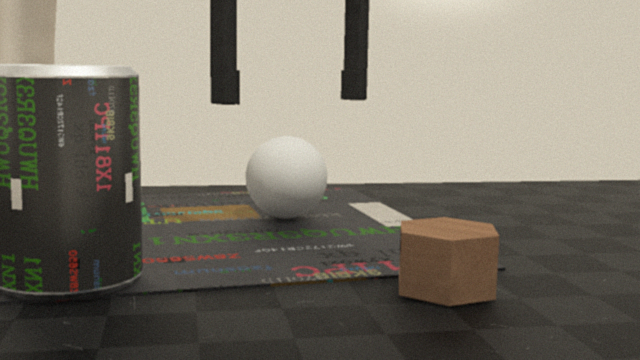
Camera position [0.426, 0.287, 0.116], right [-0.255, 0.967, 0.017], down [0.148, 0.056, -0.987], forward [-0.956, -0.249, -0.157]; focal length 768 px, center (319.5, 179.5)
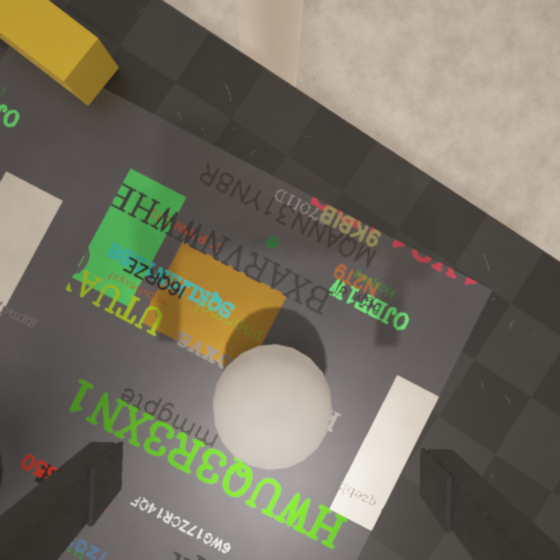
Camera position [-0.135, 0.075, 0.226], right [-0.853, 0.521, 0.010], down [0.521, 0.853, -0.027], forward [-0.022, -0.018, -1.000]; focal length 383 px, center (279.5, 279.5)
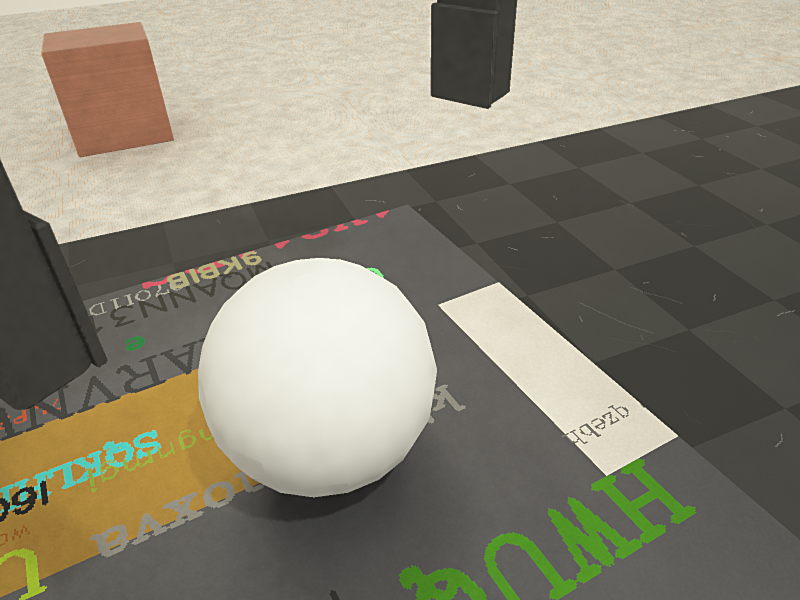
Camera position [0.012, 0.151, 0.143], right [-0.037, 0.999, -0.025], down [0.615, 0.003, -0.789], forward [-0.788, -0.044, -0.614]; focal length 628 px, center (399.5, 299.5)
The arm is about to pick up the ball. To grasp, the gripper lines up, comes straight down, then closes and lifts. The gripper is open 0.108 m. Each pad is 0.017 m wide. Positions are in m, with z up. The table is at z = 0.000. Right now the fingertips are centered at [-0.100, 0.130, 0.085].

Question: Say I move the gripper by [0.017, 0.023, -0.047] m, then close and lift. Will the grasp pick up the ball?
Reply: No

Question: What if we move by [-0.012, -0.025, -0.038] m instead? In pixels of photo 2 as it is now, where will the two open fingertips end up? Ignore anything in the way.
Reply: [150, 368] and [382, 373]

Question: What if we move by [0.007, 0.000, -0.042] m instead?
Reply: [145, 432] and [373, 437]
